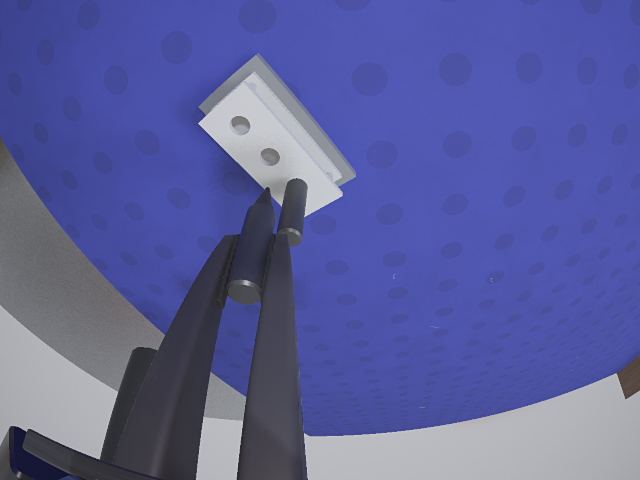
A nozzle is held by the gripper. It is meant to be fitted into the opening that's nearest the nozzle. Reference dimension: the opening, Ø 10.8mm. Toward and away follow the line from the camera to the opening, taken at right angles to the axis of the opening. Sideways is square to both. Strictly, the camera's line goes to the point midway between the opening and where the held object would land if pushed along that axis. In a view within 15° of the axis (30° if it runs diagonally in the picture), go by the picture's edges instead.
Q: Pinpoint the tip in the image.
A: (267, 189)

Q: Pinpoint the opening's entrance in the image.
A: (269, 157)

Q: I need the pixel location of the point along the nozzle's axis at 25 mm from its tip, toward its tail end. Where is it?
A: (259, 223)

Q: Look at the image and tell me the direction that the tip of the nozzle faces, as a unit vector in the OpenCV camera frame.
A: [-0.03, -0.66, 0.75]

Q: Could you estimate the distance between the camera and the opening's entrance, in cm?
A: 16.2 cm

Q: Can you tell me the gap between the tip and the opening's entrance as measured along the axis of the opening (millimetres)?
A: 26

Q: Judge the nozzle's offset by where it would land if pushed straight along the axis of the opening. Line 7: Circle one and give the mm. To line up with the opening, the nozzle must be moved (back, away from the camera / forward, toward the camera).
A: Forward, toward the camera, 1 mm

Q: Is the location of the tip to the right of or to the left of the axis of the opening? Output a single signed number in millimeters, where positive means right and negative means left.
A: 4

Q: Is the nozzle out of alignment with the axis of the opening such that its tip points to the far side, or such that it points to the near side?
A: Far side

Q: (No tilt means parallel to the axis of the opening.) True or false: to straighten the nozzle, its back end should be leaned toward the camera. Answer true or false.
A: false
